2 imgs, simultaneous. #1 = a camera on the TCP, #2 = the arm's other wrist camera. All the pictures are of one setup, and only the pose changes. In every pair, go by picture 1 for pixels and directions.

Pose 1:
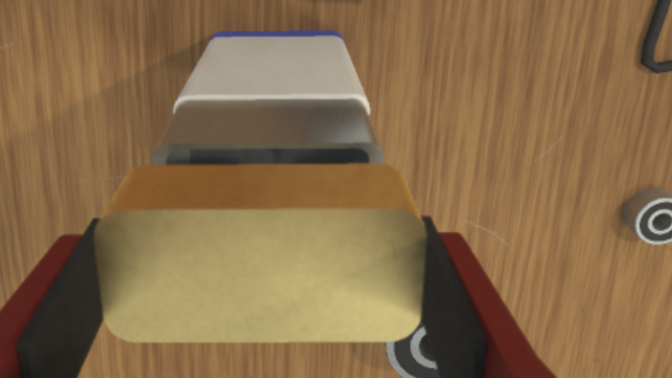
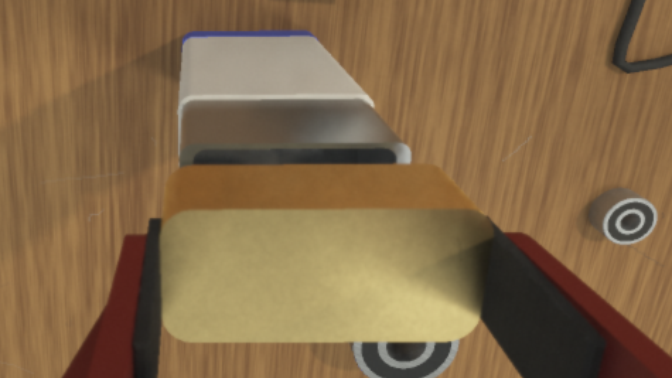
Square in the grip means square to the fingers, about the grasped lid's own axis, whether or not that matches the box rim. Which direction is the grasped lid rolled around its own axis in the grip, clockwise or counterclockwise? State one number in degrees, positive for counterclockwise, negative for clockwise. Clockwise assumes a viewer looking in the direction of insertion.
0.0
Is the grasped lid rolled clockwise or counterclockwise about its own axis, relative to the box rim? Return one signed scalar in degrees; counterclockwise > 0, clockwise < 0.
0.0
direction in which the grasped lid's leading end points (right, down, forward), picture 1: [0.01, -0.29, 0.96]

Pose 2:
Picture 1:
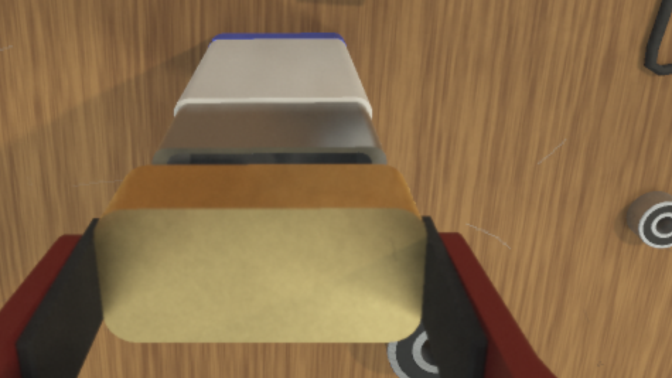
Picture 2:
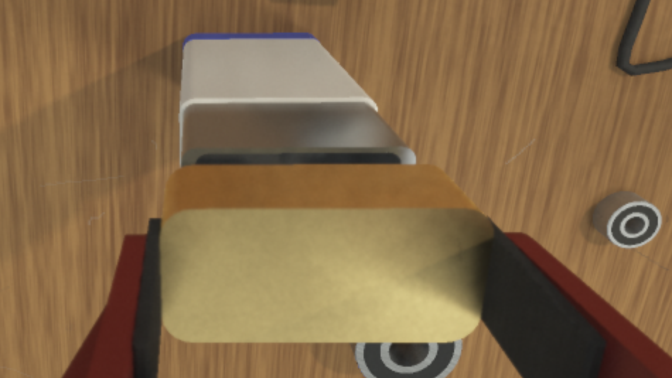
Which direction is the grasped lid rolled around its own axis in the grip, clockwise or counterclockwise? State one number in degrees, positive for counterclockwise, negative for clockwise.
0.0
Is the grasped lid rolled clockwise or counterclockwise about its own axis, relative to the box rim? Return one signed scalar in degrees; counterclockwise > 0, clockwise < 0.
0.0
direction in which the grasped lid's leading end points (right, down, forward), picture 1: [0.01, -0.28, 0.96]

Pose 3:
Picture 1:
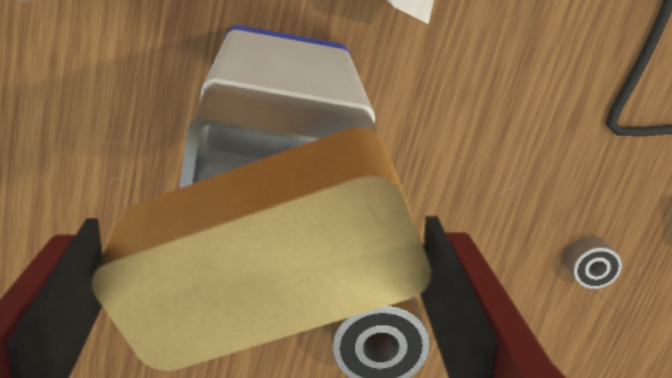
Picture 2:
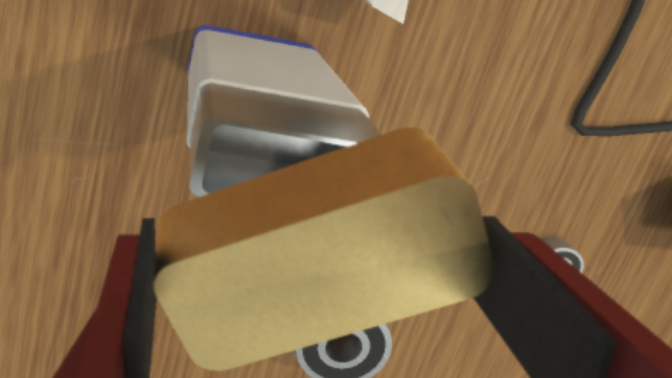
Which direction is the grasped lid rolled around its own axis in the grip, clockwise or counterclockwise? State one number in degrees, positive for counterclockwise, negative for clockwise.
21.5
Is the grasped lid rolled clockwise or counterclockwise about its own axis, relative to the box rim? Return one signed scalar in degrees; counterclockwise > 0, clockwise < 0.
32.6
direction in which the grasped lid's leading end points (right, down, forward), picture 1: [0.00, -0.38, 0.93]
